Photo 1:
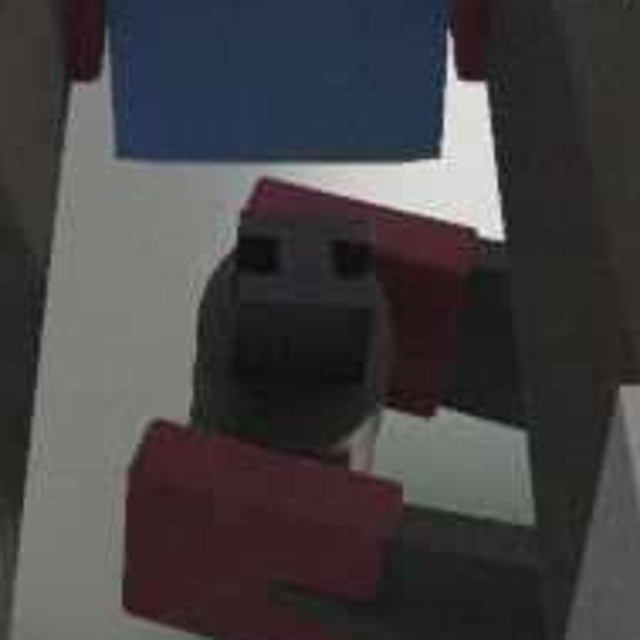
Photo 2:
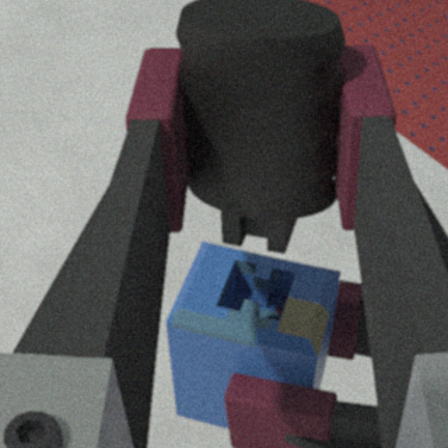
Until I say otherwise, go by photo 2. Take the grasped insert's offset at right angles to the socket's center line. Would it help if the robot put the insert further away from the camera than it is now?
Yes

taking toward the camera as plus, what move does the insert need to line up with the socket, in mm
-2.2 mm

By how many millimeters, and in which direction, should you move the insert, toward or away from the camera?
2.2 mm away from the camera

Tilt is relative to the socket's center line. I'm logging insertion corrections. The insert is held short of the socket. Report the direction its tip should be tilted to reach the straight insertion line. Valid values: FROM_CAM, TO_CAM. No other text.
FROM_CAM

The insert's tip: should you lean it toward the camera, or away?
away

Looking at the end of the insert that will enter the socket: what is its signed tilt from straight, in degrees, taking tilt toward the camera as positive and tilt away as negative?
6°

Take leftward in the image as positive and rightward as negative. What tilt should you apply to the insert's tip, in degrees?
2°

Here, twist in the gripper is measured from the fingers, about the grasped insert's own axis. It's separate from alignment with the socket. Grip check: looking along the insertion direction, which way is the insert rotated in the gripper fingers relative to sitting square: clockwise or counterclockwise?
Clockwise

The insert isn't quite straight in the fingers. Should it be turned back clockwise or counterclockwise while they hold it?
It should be turned back counterclockwise, 15 degrees.
